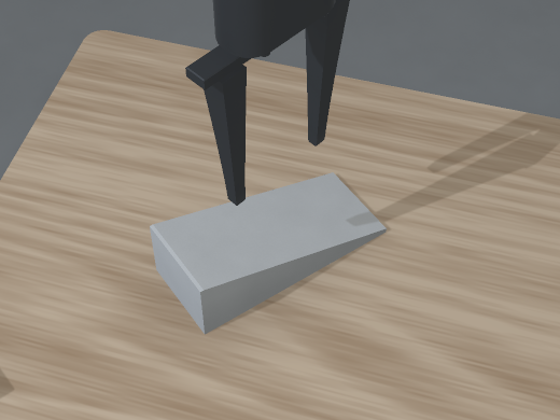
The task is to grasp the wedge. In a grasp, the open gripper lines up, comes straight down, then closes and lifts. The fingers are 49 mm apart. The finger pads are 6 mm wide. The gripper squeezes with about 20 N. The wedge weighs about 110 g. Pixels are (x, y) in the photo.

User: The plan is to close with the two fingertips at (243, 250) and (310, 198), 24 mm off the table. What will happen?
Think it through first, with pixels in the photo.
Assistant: Way in: a finger hits the wedge at (233, 247).
Answer: A finger hits the wedge on the way in.
